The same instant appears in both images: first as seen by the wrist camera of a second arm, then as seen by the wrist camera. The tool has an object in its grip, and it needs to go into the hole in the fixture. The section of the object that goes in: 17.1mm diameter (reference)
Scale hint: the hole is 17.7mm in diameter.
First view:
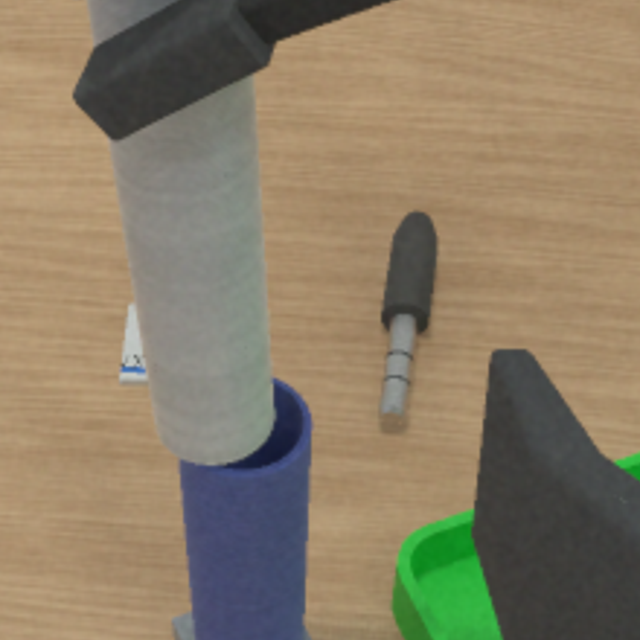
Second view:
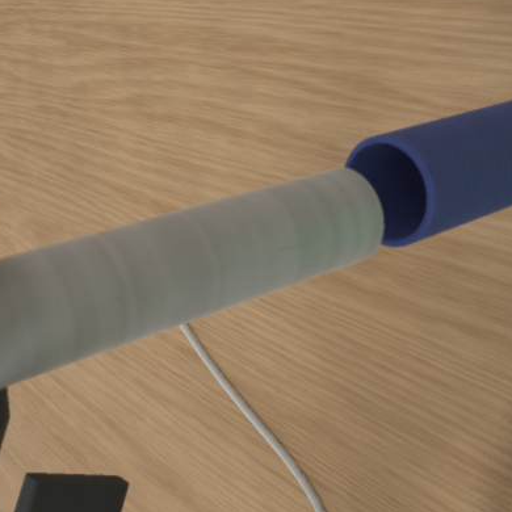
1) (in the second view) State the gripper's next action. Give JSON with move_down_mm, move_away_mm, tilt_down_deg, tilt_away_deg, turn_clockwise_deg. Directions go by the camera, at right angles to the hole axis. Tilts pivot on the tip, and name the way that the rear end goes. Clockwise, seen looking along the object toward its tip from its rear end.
{"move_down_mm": -1.7, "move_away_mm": -5.0, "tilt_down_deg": 1, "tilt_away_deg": -2, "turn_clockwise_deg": 0}
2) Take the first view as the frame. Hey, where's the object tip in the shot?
(214, 417)
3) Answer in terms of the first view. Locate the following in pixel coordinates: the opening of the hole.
(243, 422)
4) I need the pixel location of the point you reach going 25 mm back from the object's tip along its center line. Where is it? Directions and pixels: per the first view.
(200, 295)
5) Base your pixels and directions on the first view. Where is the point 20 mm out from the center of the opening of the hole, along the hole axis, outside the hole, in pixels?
(241, 329)
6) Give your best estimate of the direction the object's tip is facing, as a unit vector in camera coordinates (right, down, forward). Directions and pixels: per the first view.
[0.03, 0.54, 0.84]
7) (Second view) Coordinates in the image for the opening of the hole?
(384, 192)
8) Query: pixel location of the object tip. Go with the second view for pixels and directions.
(346, 214)
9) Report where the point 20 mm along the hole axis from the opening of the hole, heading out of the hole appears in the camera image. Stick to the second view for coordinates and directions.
(302, 218)
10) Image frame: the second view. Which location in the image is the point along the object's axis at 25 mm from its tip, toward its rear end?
(234, 249)
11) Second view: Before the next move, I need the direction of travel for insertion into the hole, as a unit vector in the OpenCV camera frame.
[0.82, -0.24, 0.52]
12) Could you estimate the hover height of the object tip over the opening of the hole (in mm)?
5.4 mm
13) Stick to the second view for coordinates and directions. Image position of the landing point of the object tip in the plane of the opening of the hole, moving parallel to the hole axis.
(366, 208)
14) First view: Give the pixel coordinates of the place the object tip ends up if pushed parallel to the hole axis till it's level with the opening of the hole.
(215, 440)
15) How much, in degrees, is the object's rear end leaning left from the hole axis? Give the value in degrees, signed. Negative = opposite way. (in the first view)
2
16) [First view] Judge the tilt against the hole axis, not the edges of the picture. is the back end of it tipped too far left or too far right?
left
